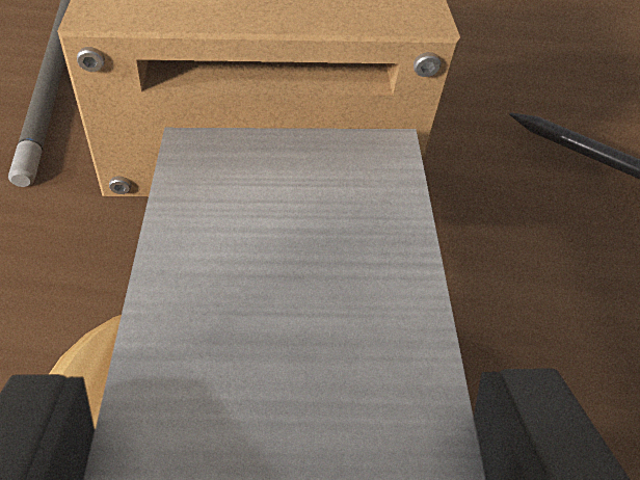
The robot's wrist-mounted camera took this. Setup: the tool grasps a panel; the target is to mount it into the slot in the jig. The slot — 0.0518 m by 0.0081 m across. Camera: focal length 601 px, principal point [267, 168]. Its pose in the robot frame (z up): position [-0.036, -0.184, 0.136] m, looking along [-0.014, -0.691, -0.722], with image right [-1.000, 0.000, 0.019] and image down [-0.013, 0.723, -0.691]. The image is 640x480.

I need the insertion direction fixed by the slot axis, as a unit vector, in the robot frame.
[0.00, -1.00, 0.00]
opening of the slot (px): [268, 78]

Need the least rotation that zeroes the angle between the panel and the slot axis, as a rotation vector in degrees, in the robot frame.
[0, 0, 2]

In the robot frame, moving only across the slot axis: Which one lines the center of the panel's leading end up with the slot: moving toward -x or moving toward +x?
+x
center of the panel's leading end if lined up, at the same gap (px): [268, 105]

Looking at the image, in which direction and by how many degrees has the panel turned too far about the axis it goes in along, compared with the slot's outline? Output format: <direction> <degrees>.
counterclockwise 2.6

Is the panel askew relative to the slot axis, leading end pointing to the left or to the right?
right
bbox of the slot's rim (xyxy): [136, 59, 399, 95]
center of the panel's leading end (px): [289, 138]

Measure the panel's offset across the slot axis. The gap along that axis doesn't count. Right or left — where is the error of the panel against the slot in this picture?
Right
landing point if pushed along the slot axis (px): [288, 111]
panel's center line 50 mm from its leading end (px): [285, 376]
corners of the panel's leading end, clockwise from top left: [164, 126], [415, 128], [411, 150], [169, 148]

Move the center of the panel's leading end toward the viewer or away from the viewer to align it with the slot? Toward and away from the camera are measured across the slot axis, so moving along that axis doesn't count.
toward

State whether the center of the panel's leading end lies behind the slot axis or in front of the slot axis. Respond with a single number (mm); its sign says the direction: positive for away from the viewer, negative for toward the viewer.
9
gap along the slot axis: 8 mm

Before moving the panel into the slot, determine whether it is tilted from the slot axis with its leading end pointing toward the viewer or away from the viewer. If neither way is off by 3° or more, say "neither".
neither
